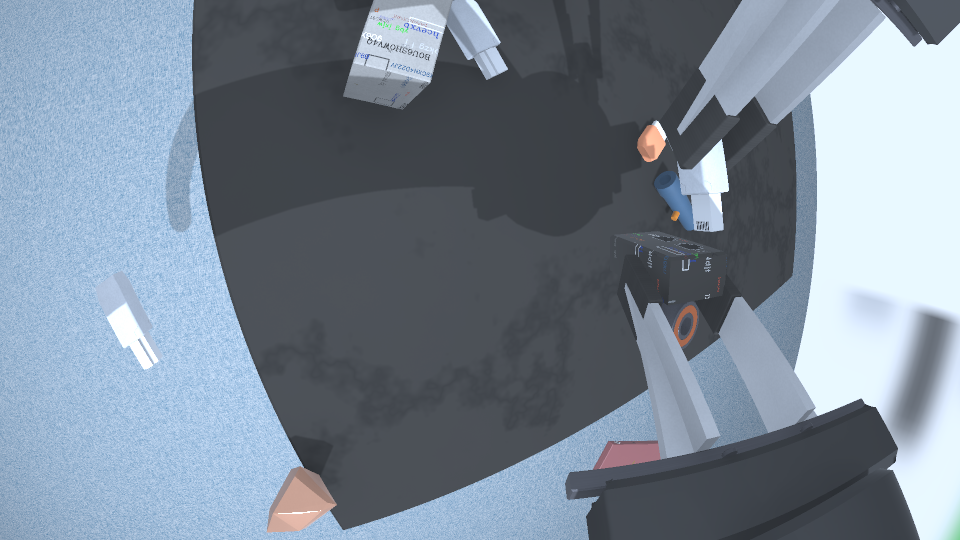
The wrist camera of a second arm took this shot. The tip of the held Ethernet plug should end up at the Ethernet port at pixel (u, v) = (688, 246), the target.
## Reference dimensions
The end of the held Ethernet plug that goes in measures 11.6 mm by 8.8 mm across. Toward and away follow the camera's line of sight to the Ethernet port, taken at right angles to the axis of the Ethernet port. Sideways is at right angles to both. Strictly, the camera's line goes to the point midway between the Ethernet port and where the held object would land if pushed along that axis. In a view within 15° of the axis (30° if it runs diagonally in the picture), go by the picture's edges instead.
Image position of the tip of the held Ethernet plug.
(708, 230)
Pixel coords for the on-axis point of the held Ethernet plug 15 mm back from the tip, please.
(705, 193)
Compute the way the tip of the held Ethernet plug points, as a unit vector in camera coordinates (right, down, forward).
[0.16, 0.97, 0.17]
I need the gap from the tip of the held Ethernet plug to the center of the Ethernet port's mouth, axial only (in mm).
9
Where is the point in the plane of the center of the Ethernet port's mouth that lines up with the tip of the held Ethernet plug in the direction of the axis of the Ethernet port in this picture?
(707, 253)
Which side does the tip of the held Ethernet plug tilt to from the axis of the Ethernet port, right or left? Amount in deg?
6° right
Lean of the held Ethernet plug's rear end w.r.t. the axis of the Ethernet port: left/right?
left
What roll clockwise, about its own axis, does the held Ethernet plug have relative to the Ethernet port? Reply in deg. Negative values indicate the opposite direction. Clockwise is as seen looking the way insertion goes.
-3
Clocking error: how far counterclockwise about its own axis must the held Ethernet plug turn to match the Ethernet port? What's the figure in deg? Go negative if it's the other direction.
-3
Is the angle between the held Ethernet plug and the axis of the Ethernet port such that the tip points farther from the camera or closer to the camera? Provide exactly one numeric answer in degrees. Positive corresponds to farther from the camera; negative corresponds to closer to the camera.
-2
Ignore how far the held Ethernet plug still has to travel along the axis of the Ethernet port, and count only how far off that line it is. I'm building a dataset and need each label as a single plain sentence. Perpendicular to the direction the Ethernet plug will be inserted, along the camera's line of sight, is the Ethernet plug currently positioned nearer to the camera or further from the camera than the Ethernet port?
It is positioned nearer to the camera.
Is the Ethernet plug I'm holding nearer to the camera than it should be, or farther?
It's nearer than it should be.
